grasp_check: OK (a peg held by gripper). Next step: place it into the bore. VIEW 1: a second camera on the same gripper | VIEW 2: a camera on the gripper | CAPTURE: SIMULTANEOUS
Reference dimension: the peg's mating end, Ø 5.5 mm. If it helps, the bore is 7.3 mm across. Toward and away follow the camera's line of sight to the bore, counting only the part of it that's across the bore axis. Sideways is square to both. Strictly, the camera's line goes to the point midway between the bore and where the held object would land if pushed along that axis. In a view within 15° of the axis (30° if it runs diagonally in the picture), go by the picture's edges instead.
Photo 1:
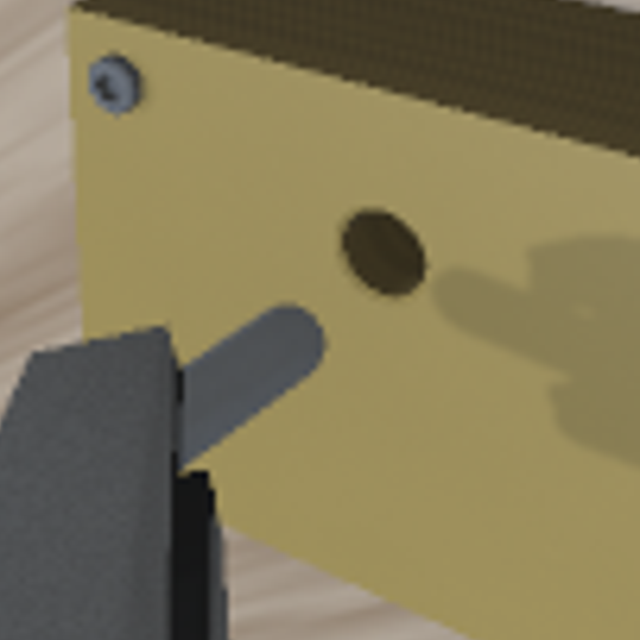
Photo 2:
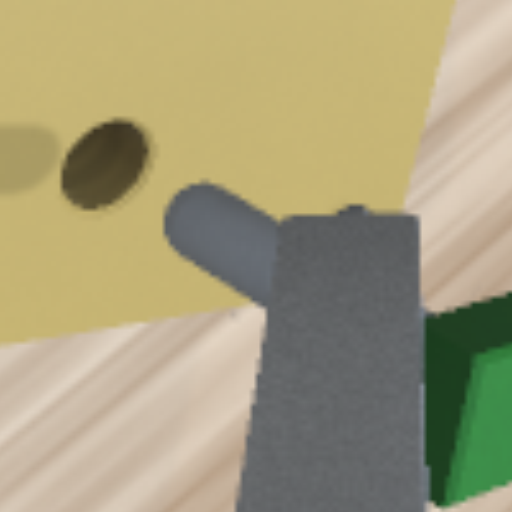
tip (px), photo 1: (310, 325)
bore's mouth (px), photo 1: (381, 255)
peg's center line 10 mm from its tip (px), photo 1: (216, 392)
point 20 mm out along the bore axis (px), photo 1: (230, 381)
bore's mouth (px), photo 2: (107, 167)
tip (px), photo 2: (178, 207)
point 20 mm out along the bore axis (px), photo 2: (248, 297)
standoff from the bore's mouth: 9 mm
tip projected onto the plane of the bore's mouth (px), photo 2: (115, 150)
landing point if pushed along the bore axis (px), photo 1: (376, 270)
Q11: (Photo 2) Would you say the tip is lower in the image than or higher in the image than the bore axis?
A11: higher
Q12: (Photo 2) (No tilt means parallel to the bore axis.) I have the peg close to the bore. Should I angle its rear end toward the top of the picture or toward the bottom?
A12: Bottom
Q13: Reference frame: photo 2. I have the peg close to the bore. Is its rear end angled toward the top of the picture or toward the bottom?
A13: Top
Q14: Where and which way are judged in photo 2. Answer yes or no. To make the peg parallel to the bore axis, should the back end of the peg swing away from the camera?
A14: no
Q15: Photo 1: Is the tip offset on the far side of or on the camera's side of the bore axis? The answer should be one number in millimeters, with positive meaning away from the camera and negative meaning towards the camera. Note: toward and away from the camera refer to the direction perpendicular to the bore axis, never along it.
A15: 1
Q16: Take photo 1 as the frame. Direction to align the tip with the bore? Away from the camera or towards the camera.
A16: towards
